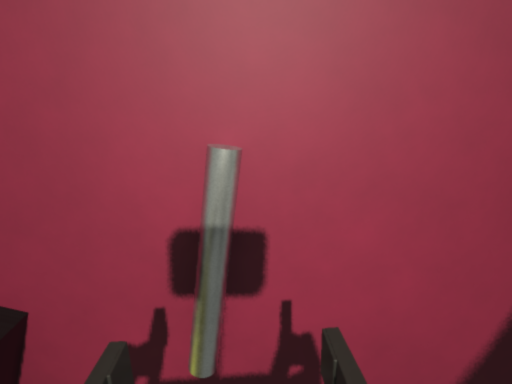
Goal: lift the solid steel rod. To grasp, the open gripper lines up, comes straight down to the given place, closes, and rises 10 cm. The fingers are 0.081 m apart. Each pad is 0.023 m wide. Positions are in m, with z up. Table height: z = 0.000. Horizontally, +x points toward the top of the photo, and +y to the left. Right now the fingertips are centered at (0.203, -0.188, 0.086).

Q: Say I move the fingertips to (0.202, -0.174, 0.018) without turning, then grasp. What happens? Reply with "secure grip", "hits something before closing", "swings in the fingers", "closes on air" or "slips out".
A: slips out

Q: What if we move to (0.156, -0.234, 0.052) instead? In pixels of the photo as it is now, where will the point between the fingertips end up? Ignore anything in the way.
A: (310, 373)

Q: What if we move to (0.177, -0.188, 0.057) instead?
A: (230, 352)

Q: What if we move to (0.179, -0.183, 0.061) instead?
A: (220, 356)
